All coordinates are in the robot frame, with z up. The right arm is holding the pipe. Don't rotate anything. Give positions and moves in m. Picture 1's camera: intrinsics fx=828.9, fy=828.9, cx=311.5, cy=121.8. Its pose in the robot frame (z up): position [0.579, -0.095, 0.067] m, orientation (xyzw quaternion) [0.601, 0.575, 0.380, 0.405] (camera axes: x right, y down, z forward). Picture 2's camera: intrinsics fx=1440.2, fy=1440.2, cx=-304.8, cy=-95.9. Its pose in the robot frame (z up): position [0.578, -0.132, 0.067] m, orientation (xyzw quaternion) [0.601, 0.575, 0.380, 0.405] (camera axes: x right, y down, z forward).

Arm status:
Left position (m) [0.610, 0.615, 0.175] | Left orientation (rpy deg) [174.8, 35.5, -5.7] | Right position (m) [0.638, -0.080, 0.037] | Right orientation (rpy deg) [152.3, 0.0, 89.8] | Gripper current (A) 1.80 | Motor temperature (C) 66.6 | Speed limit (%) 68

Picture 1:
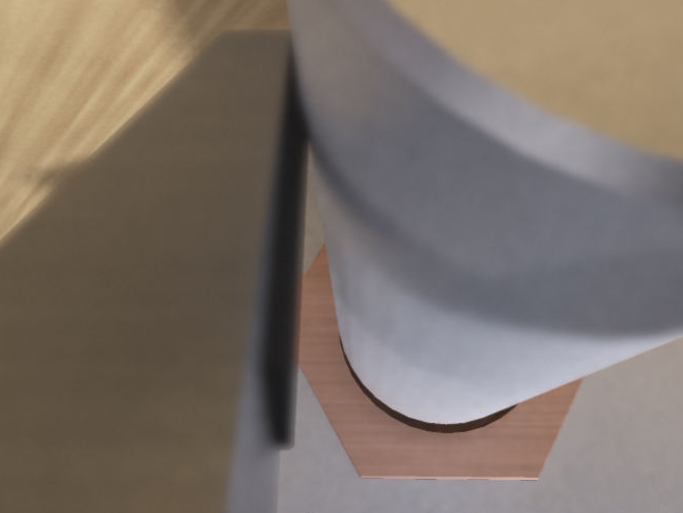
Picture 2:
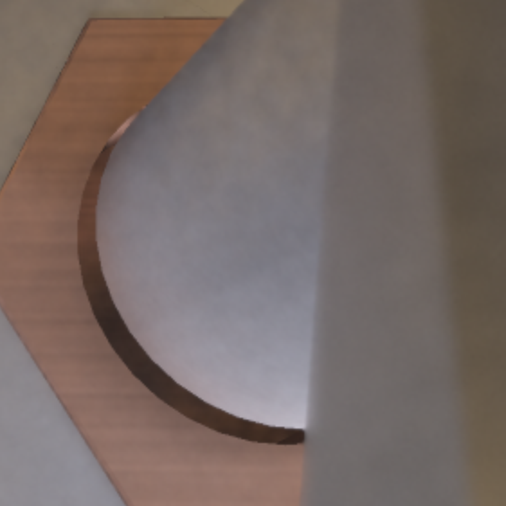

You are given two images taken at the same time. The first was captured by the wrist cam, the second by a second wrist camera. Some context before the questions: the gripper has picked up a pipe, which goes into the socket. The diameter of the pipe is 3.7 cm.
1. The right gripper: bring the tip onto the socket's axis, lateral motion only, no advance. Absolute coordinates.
[0.638, -0.079, 0.037]
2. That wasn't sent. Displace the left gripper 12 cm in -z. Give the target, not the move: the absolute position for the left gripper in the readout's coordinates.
[0.610, 0.615, 0.055]
